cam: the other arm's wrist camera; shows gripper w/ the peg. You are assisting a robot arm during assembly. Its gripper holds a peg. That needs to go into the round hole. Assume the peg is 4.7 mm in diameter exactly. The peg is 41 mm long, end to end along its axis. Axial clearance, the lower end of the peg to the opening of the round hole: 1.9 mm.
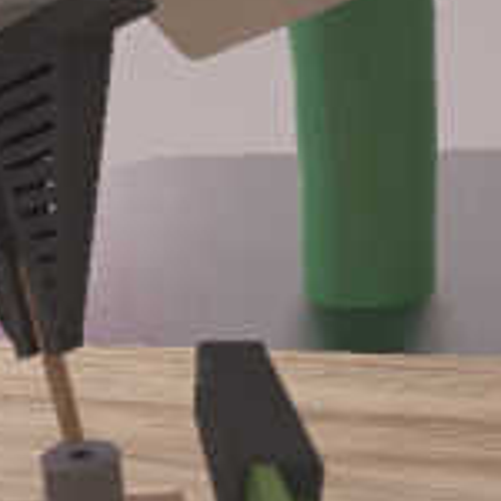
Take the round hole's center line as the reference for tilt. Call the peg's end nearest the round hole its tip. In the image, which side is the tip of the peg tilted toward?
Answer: Right
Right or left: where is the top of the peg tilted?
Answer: left
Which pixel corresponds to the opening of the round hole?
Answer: (80, 454)
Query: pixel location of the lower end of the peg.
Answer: (74, 442)
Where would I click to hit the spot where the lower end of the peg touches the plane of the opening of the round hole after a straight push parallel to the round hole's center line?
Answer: (75, 450)
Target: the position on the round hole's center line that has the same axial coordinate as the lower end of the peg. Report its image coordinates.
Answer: (79, 445)
